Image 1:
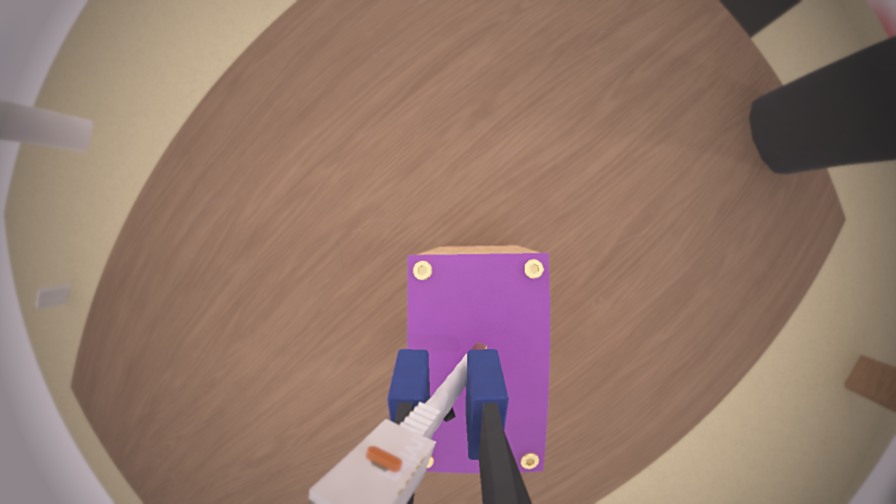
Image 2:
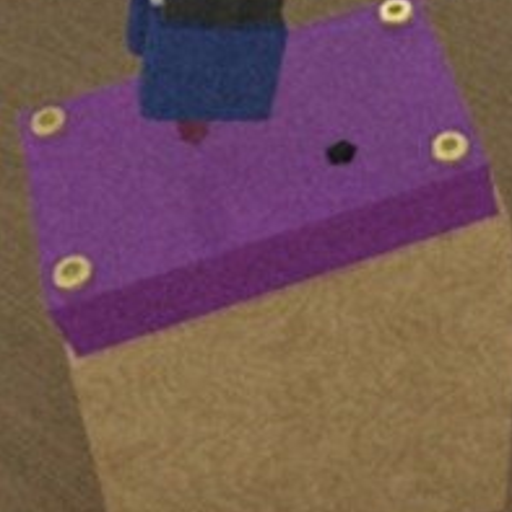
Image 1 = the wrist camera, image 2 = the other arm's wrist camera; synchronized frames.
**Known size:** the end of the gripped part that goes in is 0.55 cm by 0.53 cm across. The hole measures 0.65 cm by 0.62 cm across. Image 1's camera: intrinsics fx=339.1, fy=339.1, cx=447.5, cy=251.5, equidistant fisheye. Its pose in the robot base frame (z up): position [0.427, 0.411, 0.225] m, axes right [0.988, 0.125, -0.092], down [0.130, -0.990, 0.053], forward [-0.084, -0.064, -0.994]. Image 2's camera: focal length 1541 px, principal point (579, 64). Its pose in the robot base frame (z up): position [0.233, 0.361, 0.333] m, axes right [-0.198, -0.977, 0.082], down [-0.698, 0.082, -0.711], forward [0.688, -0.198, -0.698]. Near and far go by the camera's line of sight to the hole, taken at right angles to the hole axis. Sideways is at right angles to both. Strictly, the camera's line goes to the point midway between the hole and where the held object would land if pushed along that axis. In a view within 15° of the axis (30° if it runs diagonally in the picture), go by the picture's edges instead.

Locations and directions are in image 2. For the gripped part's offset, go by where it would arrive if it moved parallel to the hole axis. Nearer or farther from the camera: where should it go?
nearer
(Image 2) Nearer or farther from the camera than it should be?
farther
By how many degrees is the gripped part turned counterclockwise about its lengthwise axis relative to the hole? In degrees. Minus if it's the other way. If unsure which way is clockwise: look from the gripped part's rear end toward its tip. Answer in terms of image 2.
-18
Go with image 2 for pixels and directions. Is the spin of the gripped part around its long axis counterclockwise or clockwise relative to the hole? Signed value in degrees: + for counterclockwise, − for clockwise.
-18
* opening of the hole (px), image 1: (446, 413)
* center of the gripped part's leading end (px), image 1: (480, 349)
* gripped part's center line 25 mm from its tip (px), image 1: (458, 380)
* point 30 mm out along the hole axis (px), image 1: (435, 450)
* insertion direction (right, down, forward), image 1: [0.09, 0.13, 0.99]
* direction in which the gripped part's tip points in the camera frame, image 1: [0.31, -0.05, 0.95]
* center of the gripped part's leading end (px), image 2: (194, 133)
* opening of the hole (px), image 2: (341, 153)
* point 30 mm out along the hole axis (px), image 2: (304, 42)
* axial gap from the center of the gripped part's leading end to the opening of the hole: 5.1 mm
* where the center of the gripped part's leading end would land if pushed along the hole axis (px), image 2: (201, 150)
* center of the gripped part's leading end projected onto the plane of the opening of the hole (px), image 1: (480, 347)
